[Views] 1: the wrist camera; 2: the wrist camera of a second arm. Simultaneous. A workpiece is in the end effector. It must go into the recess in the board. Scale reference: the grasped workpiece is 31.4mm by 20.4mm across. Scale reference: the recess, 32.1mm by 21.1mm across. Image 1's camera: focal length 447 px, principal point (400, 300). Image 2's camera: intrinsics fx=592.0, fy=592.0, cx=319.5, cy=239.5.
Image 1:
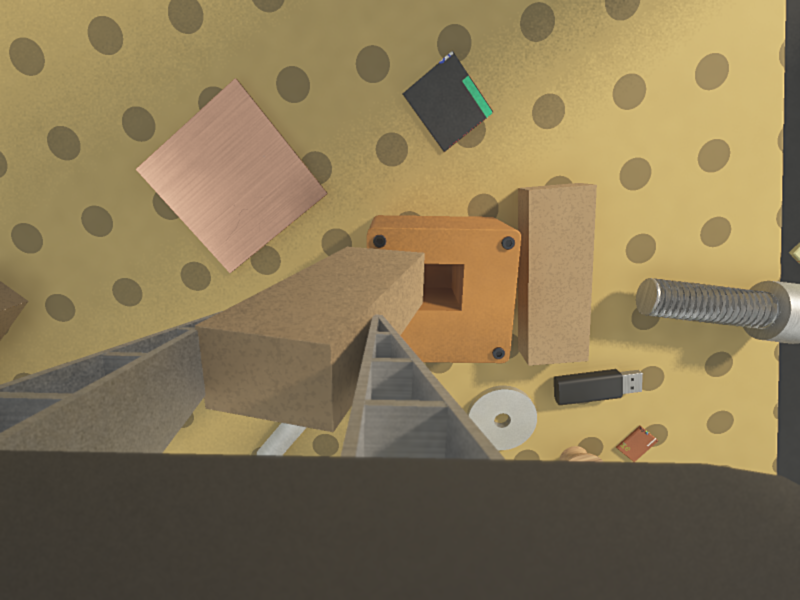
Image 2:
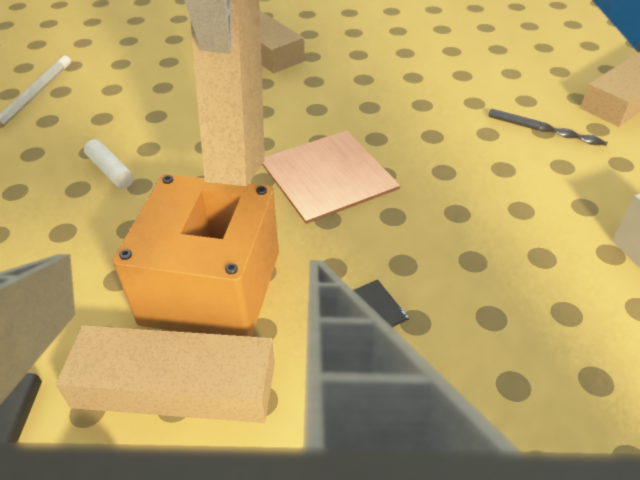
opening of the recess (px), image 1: (426, 287)
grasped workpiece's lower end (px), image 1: (384, 274)
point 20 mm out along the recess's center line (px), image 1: (429, 300)
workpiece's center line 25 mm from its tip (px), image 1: (364, 292)
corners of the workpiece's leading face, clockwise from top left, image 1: (347, 246), (424, 252), (422, 303), (348, 295)
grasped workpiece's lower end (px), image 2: (235, 171)
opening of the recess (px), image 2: (211, 213)
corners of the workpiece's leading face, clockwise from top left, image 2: (226, 157), (264, 160), (246, 186), (204, 182)
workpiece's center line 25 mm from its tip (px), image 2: (233, 122)
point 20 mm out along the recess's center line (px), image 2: (205, 182)
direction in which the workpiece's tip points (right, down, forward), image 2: [-0.02, 0.86, 0.51]
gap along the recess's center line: 14 mm
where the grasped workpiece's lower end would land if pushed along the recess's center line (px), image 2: (238, 192)
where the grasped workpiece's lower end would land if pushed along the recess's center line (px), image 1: (385, 267)

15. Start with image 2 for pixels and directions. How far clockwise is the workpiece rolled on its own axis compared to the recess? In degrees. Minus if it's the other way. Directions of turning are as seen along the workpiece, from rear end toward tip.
1

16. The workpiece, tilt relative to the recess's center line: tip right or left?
left

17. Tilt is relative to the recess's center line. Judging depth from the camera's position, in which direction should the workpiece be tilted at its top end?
Toward the camera's position

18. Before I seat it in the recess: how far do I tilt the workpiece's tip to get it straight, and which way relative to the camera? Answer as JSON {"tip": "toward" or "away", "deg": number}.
{"tip": "away", "deg": 15}

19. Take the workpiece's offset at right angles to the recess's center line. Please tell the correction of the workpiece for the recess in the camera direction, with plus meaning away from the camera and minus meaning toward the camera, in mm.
-13 mm

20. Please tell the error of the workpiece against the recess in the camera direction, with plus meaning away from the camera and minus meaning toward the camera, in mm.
+13 mm

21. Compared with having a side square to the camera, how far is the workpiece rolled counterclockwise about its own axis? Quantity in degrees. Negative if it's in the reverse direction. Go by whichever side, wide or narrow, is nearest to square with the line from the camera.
-19

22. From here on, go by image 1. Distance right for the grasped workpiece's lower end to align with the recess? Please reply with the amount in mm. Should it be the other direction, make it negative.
17

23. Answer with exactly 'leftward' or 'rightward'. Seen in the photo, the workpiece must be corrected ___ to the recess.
rightward
